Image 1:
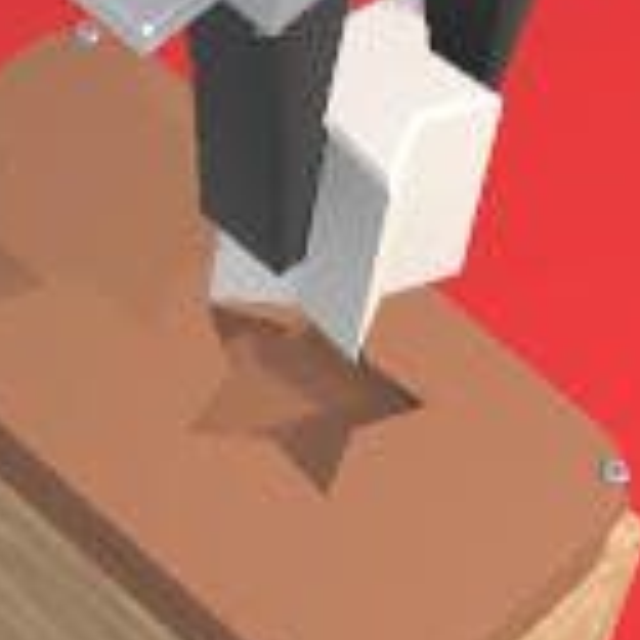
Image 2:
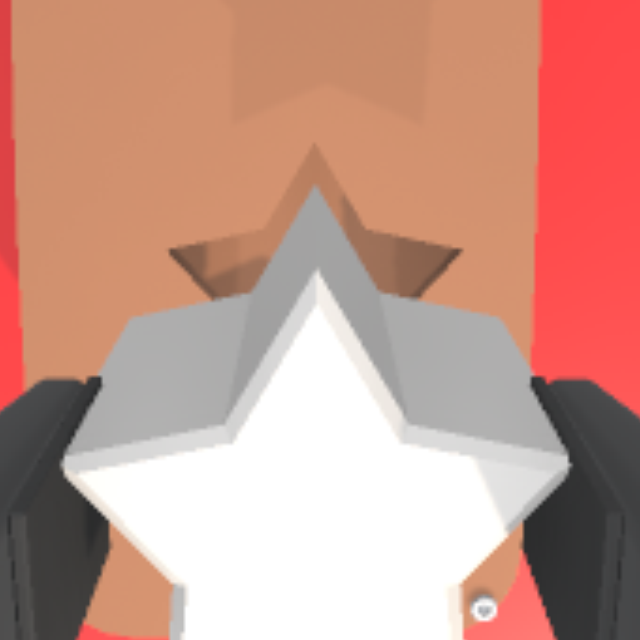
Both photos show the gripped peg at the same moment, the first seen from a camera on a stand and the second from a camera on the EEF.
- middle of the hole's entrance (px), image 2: [314, 297]
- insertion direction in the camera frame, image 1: [-0.08, 0.57, 0.82]
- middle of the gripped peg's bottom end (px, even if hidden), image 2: [315, 373]
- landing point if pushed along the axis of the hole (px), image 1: [301, 383]
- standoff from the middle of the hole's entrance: 40.0 mm
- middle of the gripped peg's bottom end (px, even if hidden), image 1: [326, 254]
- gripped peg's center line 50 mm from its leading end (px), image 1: [362, 72]
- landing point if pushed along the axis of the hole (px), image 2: [315, 297]
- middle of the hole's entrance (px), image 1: [301, 384]
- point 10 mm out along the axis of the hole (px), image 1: [307, 353]
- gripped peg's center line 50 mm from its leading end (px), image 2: [316, 547]
